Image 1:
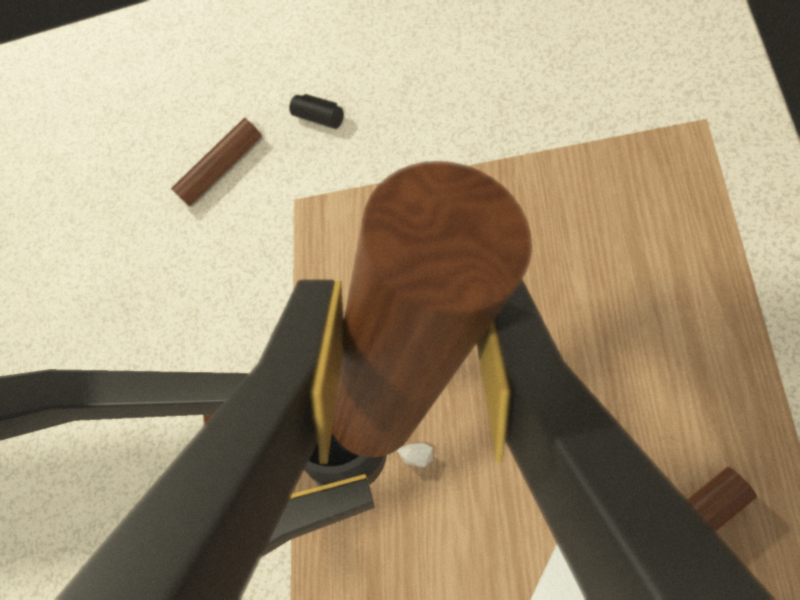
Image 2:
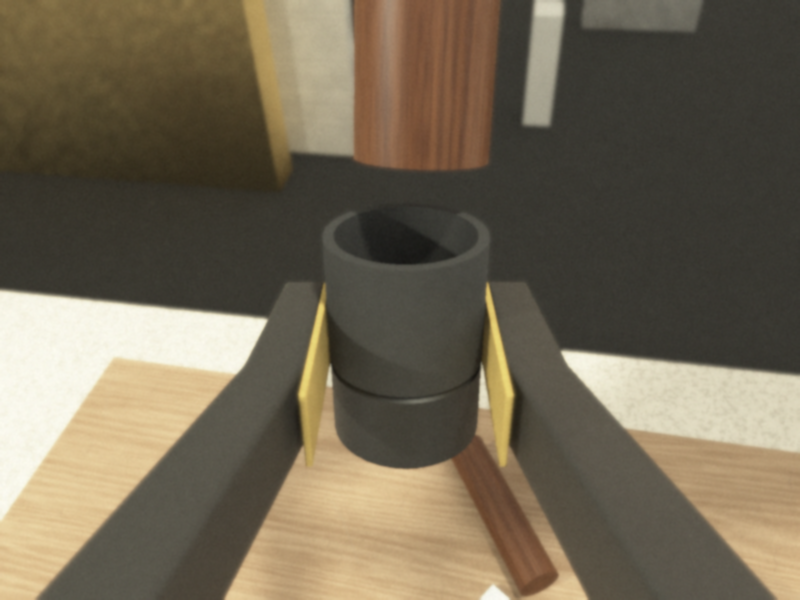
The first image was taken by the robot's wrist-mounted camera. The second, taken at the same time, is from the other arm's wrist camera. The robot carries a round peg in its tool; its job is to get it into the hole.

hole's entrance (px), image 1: [332, 422]
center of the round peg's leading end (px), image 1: [372, 412]
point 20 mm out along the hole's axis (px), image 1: [321, 399]
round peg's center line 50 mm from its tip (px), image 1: [406, 331]
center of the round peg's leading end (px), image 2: [420, 159]
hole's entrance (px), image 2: [406, 233]
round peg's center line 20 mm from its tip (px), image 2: [426, 14]
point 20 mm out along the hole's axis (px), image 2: [406, 89]
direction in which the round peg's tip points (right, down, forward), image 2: [-0.03, 0.94, 0.34]
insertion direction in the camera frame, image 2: [0.00, 0.87, 0.49]
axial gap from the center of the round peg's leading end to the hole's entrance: 7.8 mm
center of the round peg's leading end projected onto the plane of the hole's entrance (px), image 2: [420, 208]
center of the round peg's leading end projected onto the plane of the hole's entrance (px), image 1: [374, 420]
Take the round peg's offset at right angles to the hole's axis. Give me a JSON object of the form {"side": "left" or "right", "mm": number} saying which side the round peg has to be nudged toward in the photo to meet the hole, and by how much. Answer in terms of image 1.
{"side": "left", "mm": 10.0}
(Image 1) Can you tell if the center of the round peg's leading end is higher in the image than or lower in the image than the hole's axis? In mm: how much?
higher, 0.4 mm
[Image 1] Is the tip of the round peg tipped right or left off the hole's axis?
left
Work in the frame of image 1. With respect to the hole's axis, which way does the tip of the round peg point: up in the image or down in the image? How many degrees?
down, 1°
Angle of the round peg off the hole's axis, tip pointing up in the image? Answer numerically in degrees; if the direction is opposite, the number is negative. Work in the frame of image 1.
-1
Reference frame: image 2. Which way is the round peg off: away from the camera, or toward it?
away
